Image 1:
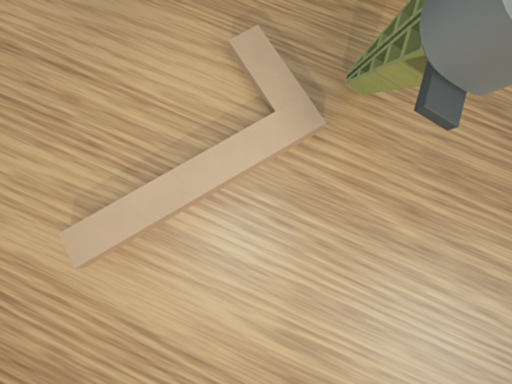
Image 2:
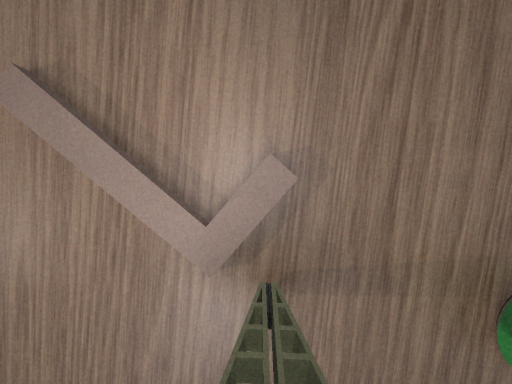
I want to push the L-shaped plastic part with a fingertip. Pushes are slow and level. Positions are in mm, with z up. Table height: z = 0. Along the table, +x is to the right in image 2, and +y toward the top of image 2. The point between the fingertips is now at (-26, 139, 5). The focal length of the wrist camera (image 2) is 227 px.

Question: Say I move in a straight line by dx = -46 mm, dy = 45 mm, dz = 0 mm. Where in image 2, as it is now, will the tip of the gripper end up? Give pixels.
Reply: (193, 220)

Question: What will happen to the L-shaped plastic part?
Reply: It slides along with almost no turn.
